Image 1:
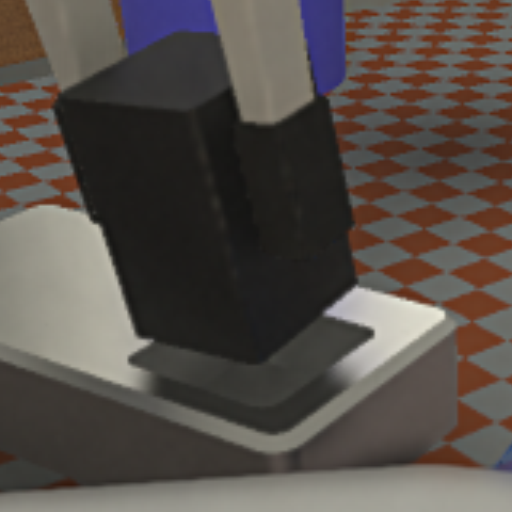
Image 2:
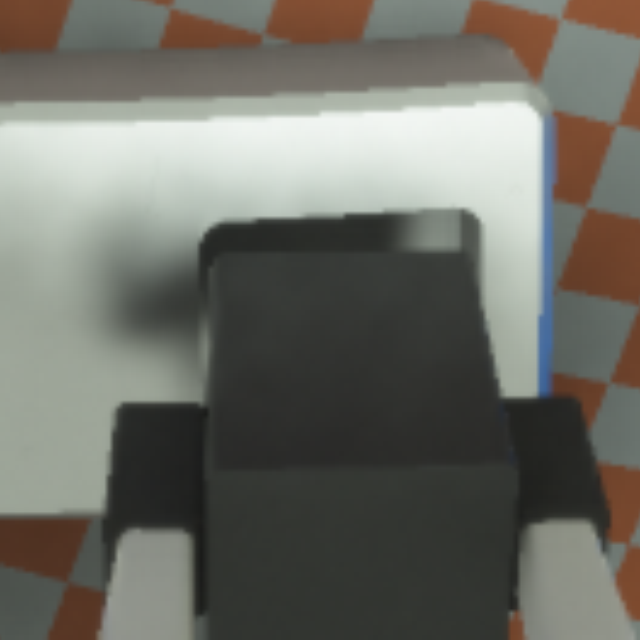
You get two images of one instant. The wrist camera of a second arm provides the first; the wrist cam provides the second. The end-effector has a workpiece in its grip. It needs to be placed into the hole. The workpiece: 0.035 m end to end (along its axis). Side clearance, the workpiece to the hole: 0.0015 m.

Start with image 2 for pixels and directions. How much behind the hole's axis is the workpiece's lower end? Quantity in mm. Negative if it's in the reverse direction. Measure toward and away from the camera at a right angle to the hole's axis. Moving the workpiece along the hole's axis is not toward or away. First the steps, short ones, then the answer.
Image 2: tip at (341, 358), hole at (342, 340)
Image 1: tip at (248, 309), hole at (253, 345)
Let g be the gap along the axis, d the offset away from image 2's camera, and s the offset to the right in image 2
s ≈ -0.6 mm
In image 2 it looks 1.6 mm out along the axis: 0.43 g + 0.9 d = 1.6
In image 1 it looks 5.1 mm out along the axis: 0.89 g - 0.41 d - 0.21 s = 5.1
Solving: g = 5.3 mm, d = -0.7 mm
Final answer: -0.7
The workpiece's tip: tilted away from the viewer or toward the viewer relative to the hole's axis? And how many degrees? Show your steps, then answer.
Tip at (341, 358)
30 mm back along its center line: (356, 548)
If it were straight, that would be at (389, 510)
The difference has a component of 29.4 px away from the viewer
At about 10.45 px/mm, that's 29.4 / 10.45 = 2.8 mm
Its back end leans asin(2.8 / 30) = 5° that way, so its tip points toward the viewer
Final answer: 5° toward
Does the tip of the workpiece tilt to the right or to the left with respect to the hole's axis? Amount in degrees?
6° right
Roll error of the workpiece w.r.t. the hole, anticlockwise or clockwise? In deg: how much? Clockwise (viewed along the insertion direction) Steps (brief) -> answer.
Across its tip, its midline runs from (212, 358) to (469, 354)
Matched to the hole, that would run from (212, 360) to (469, 353)
So it's rolled about 1° clockwise
Final answer: 1° clockwise
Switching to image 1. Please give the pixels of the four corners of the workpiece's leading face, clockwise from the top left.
(131, 337), (238, 259), (362, 282), (259, 367)
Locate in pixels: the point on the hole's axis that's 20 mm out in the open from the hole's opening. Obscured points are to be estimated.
(239, 212)
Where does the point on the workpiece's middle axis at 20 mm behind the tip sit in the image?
(212, 177)
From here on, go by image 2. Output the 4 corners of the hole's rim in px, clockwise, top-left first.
(198, 221), (483, 204), (480, 448), (204, 467)
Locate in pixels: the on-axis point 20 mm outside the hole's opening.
(372, 432)
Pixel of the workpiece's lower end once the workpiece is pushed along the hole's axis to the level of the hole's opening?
(334, 335)
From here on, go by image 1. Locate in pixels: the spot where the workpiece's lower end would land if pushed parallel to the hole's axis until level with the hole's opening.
(251, 342)
